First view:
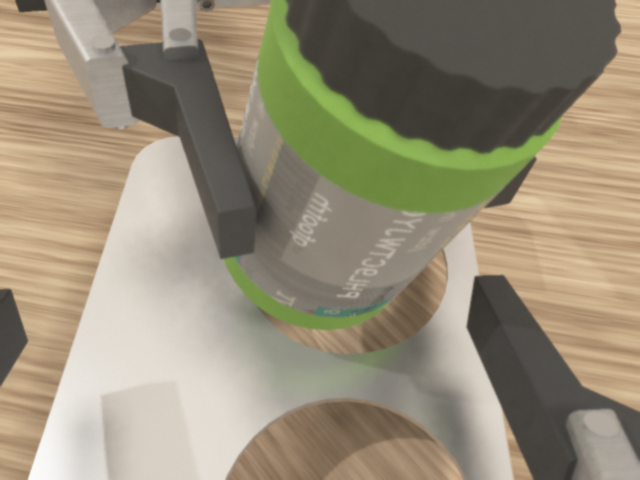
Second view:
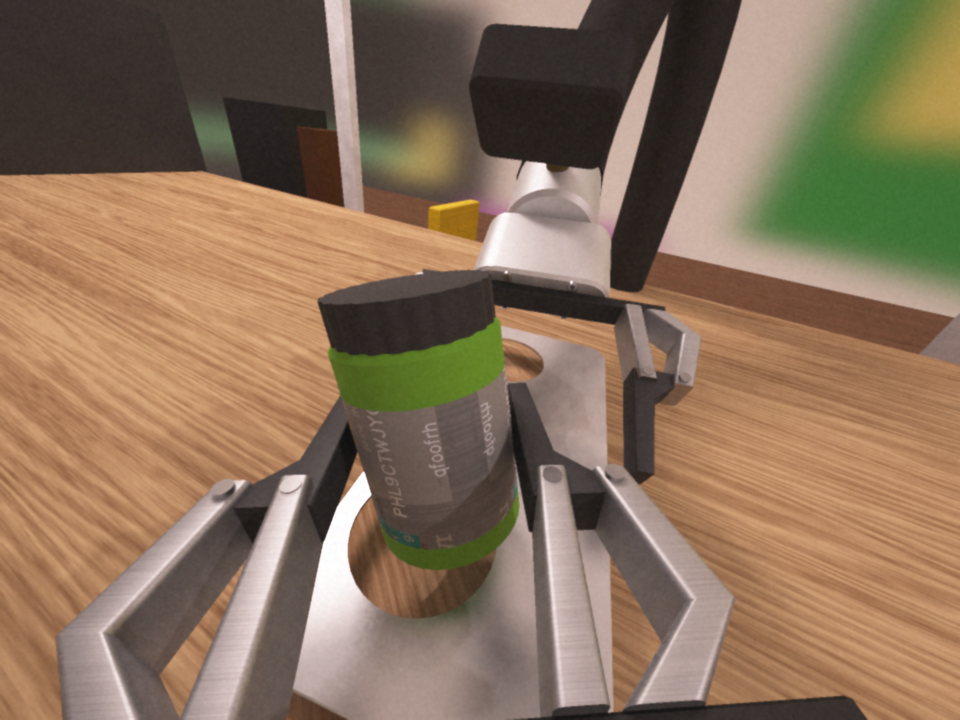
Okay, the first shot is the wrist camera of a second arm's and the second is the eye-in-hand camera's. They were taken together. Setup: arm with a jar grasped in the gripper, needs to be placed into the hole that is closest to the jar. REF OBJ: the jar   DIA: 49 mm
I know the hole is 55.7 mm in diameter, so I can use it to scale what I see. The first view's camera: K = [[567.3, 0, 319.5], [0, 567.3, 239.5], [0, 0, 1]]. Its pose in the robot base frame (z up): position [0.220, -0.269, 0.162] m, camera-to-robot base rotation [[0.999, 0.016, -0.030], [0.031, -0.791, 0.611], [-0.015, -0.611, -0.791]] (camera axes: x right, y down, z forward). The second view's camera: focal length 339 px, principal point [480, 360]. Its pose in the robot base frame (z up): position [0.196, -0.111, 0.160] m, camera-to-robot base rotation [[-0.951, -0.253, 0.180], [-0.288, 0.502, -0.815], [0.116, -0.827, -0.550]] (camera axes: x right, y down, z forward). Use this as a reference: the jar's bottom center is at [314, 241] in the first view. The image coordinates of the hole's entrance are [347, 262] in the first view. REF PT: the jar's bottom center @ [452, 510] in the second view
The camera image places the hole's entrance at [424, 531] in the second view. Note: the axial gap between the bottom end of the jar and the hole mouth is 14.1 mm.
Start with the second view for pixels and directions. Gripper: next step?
Swing the jar's tail end 13° to the right and 13° toward the viewer, pivoting on its bottom. Shift the jar 9.4 mm to the left. Then guide it straight in.
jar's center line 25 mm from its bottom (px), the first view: [343, 188]
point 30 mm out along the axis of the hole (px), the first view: [350, 189]
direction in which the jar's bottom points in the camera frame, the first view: [-0.27, 0.47, 0.84]
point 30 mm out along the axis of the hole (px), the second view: [427, 482]
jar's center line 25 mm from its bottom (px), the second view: [440, 453]
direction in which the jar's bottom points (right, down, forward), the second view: [0.12, 0.92, 0.36]
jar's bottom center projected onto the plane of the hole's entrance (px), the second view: [449, 531]
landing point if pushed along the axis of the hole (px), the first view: [315, 272]
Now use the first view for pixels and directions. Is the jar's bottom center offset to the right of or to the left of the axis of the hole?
left
